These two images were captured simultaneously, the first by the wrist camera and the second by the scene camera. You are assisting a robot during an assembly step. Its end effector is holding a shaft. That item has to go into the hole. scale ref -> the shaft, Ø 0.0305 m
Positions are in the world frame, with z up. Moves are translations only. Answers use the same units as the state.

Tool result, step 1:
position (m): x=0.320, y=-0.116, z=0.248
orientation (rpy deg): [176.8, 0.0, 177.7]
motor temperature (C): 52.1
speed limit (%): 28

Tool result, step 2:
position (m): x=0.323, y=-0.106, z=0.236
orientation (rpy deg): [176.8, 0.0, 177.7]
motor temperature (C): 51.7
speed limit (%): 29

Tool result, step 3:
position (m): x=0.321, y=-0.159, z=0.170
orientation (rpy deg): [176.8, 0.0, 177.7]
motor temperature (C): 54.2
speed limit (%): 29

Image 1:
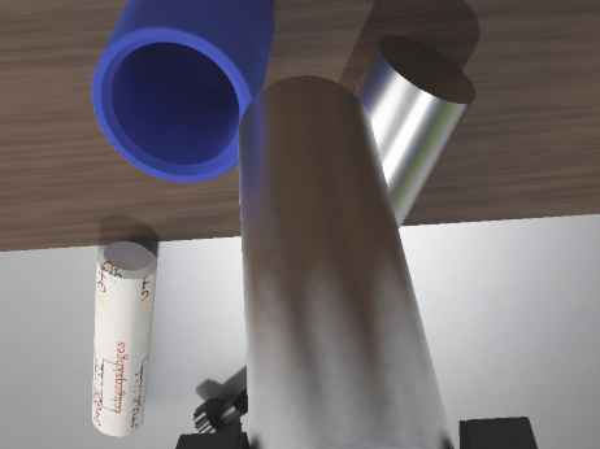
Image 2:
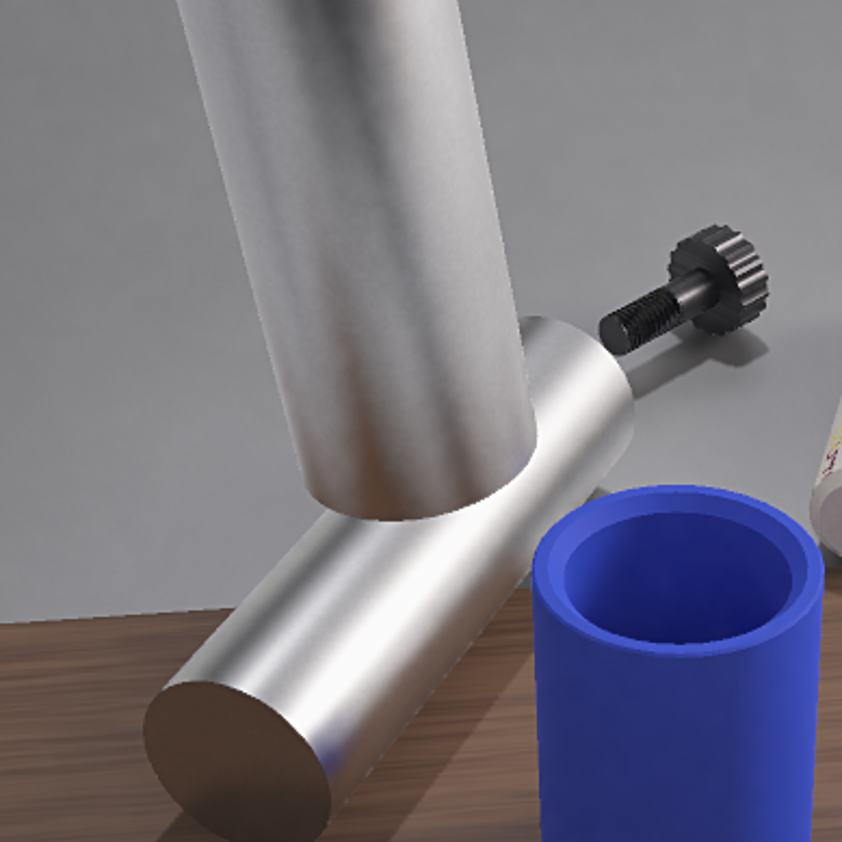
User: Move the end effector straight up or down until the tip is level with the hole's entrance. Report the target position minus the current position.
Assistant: x=0.000, y=0.000, z=-0.021
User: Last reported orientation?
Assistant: [176.8, 0.0, 177.7]
